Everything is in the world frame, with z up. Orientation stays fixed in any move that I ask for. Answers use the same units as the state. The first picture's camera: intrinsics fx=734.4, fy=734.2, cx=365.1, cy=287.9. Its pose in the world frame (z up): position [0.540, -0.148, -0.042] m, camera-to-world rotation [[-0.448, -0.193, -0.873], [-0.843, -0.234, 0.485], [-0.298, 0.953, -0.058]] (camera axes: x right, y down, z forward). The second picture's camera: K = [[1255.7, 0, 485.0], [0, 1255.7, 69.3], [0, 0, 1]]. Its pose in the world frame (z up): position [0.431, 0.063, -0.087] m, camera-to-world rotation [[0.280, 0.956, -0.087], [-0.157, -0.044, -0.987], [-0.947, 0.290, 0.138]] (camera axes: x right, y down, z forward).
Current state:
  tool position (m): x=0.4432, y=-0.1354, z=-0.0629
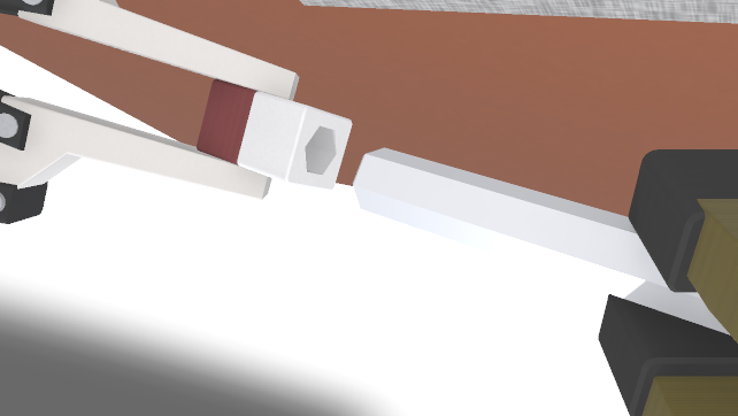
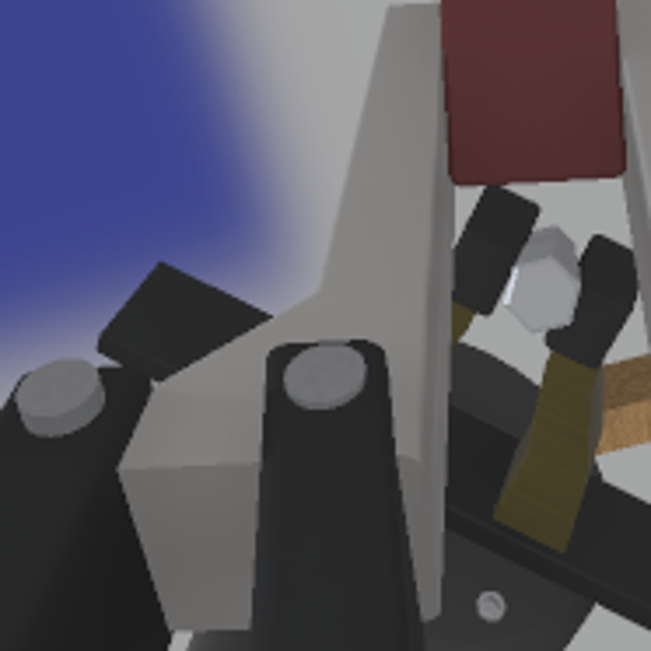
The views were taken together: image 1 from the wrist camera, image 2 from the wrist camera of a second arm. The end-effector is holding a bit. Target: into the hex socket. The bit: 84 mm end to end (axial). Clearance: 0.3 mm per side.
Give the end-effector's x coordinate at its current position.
0.4432
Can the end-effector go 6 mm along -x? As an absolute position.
x=0.4372, y=-0.1354, z=-0.0629
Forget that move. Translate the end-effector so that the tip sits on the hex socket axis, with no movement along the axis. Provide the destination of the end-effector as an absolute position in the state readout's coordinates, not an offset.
x=0.4214, y=-0.1361, z=-0.0683
